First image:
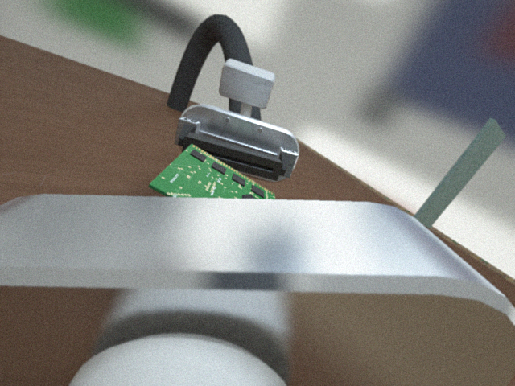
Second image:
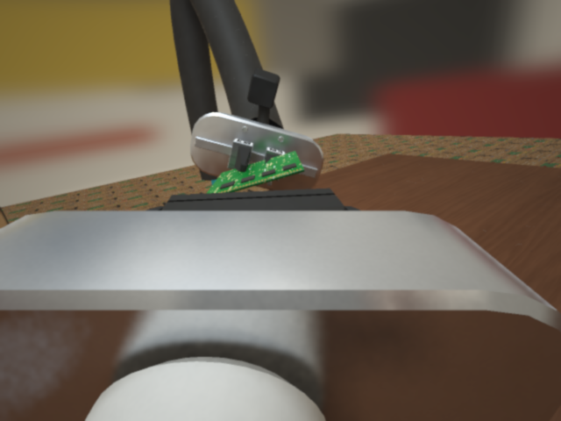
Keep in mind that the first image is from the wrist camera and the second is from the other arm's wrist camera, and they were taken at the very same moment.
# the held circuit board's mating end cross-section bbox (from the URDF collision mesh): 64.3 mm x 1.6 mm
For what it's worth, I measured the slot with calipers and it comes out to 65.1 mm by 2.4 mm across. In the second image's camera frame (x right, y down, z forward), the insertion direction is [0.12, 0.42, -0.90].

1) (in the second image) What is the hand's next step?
Swing the held circuit board's back end 5° left and 4° toward the camera, pivoting on its leading end. Turn it 16° counterclockwise, as seen from its back end. Then guide it straight in.
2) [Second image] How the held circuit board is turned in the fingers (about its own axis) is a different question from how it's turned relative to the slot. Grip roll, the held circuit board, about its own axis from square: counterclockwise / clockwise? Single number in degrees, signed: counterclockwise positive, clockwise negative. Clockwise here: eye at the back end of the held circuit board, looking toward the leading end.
-31
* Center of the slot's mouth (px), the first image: (233, 159)
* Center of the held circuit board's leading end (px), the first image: (234, 170)
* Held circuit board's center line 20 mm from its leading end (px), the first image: (231, 181)
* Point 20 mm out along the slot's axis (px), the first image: (234, 166)
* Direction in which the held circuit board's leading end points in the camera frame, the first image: [0.00, -0.40, 0.91]
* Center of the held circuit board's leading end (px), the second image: (252, 185)
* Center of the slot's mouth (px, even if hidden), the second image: (254, 206)
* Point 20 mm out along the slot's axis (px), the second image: (252, 191)
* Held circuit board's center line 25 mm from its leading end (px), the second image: (255, 175)
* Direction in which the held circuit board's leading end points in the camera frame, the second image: [0.03, 0.36, -0.93]
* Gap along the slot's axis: 30.5 mm
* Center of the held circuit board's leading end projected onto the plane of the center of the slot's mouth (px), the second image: (254, 206)
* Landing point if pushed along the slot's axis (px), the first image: (233, 159)
